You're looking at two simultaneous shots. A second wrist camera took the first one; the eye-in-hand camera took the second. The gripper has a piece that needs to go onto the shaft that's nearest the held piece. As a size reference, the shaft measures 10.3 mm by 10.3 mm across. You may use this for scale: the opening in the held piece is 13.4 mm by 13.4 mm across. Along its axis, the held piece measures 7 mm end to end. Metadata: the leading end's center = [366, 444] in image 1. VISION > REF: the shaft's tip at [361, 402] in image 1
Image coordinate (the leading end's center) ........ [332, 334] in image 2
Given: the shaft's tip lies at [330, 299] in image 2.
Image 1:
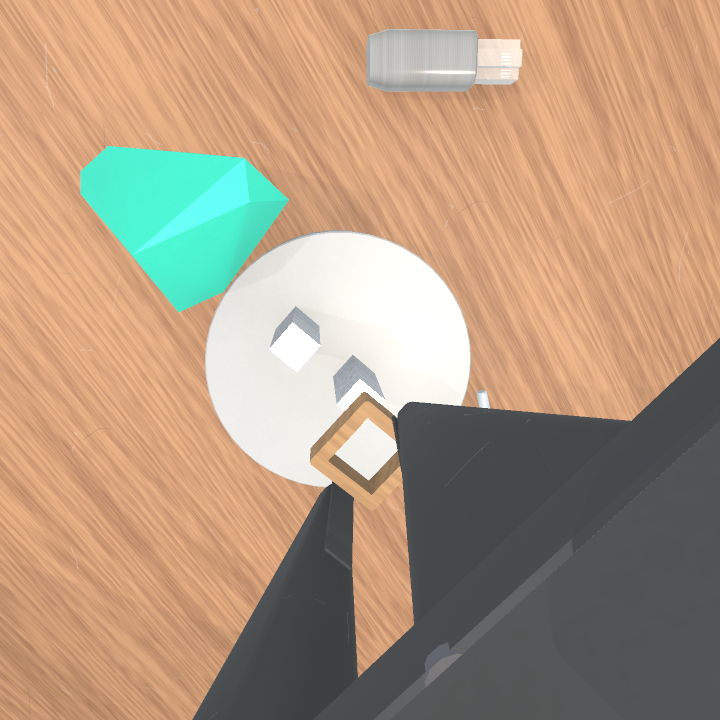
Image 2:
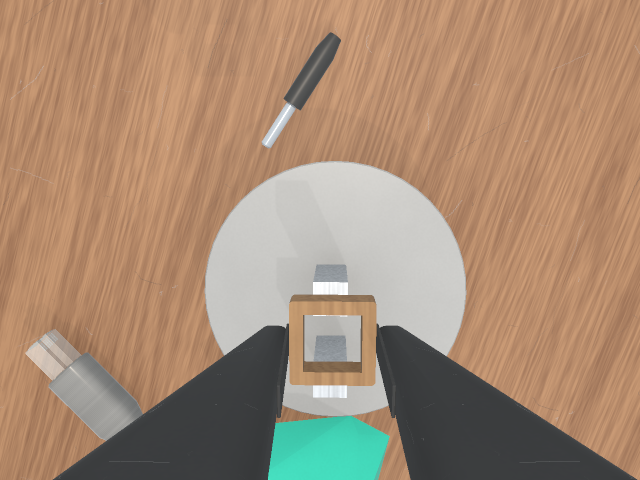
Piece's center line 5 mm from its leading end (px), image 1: [368, 453]
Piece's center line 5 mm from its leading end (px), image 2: [332, 341]
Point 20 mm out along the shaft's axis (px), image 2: [329, 318]
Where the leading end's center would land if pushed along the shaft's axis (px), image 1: [356, 402]
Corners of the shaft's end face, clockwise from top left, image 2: [313, 282], [348, 282], [347, 316], [313, 315]
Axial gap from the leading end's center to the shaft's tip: 3.05 cm
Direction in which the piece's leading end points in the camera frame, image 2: [0.03, -0.13, 0.99]
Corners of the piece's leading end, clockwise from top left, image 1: [364, 389], [424, 440], [369, 496], [308, 449]
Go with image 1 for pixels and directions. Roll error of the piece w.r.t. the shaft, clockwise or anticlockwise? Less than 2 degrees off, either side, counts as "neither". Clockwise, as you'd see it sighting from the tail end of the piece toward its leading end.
neither
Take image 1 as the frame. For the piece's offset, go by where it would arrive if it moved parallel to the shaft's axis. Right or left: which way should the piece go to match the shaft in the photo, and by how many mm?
Right, 1.3 mm
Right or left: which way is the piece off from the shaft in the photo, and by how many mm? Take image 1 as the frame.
Left, 1.3 mm
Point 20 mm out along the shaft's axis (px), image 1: [367, 428]
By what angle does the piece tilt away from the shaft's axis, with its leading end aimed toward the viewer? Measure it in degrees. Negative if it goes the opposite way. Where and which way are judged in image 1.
0
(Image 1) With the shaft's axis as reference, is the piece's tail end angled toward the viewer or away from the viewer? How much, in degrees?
0 degrees
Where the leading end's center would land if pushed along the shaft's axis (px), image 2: [333, 302]
